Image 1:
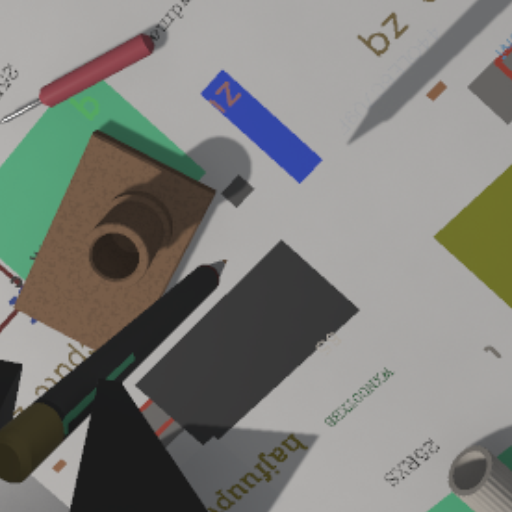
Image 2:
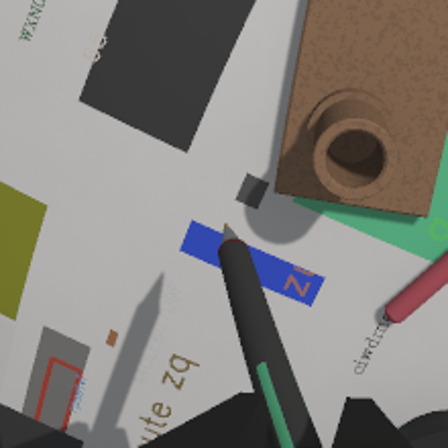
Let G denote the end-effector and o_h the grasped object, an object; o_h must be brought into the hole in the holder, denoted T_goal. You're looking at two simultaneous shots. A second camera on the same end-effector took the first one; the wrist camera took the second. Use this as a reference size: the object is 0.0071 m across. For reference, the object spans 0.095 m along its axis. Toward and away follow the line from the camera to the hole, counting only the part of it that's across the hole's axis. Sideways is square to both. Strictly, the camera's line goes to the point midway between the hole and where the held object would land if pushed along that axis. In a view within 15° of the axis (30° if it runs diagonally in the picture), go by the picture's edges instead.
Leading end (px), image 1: x=225, y=260
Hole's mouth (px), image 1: x=114, y=257
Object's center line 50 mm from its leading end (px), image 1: x=150, y=329
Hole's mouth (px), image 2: x=354, y=160
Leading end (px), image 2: x=225, y=224
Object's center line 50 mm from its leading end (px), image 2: x=257, y=332
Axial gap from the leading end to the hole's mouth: 9 mm
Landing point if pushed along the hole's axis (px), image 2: x=229, y=211
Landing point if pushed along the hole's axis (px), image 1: x=228, y=249
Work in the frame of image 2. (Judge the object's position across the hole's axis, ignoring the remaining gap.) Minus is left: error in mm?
-29 mm
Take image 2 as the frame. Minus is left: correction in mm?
29 mm
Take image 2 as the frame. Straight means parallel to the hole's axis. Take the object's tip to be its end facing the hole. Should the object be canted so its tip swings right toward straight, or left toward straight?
Right
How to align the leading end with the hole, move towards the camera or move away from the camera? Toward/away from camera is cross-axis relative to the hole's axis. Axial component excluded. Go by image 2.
Towards
